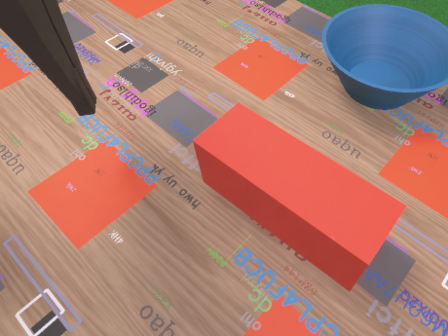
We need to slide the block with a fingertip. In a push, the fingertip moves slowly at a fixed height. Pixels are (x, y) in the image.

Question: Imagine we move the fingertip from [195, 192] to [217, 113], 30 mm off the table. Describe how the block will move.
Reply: It slides, and turns clockwise by about 20° (seen from above).
